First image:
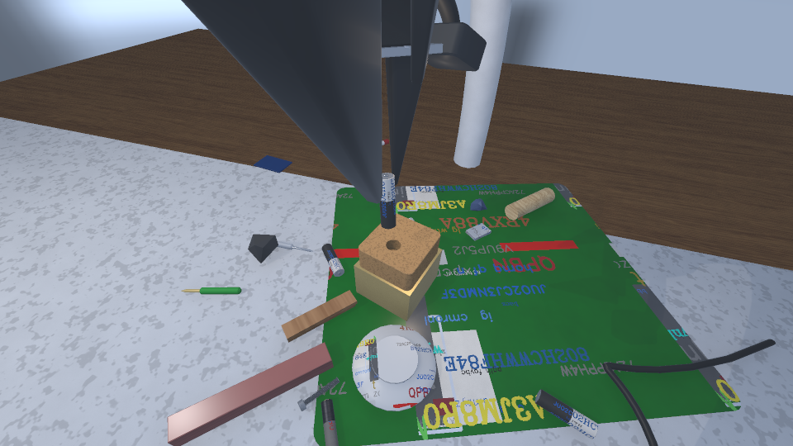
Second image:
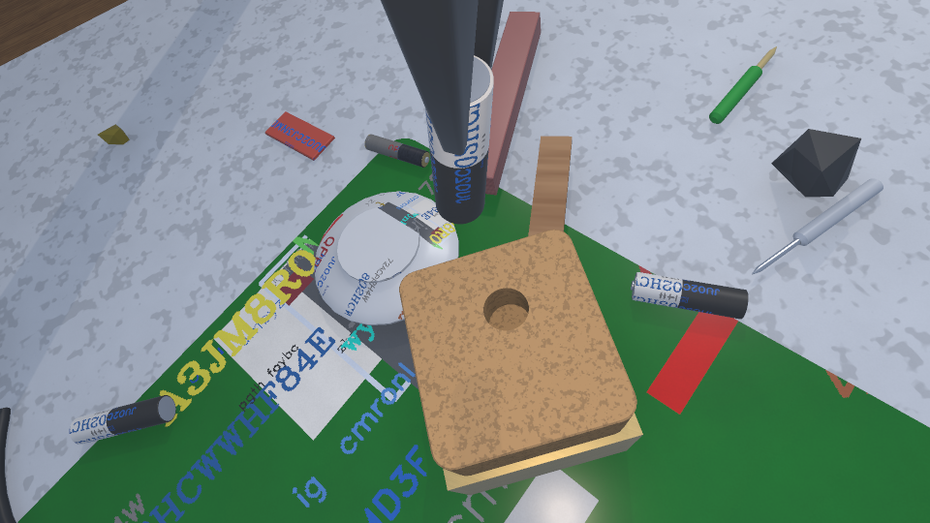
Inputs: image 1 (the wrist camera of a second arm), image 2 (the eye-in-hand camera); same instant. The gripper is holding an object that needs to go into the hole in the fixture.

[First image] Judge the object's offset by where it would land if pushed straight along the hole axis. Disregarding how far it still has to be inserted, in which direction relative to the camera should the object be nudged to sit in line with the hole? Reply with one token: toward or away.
away
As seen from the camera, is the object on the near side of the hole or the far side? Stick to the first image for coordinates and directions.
near
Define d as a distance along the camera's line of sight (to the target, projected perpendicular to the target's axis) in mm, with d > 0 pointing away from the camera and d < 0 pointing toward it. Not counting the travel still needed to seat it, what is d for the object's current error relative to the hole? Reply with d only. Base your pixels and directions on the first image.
-17.0
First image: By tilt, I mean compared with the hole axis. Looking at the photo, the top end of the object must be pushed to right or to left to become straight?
right
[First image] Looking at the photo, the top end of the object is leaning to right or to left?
left
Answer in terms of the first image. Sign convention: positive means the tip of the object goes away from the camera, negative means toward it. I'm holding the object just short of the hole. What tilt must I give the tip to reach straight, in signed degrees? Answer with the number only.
10
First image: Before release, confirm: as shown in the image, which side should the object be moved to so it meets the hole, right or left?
Right
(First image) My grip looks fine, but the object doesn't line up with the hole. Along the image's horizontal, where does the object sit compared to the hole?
To the left of it.
